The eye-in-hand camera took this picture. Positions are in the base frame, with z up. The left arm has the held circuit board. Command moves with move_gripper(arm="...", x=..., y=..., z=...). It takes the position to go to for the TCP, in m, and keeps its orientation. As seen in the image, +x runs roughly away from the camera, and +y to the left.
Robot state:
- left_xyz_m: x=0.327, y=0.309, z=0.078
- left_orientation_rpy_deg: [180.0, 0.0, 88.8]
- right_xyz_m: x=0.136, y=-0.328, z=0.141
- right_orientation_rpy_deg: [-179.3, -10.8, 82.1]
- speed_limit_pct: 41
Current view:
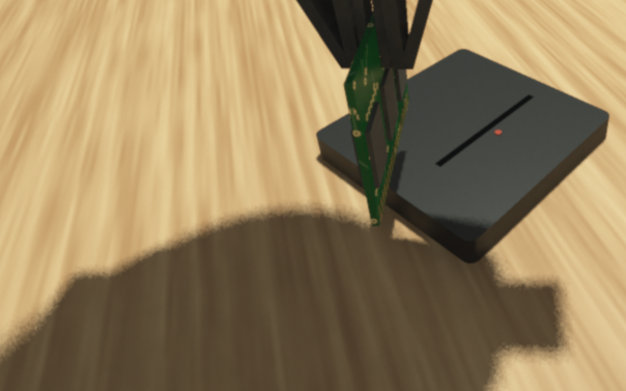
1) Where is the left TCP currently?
x=0.327, y=0.309, z=0.078
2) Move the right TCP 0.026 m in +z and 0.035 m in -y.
move_gripper(arm="right", x=0.136, y=-0.363, z=0.167)
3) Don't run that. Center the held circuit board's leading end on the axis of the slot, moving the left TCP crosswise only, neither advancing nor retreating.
move_gripper(arm="left", x=0.356, y=0.287, z=0.078)
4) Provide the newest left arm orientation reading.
[180.0, 0.0, 88.8]
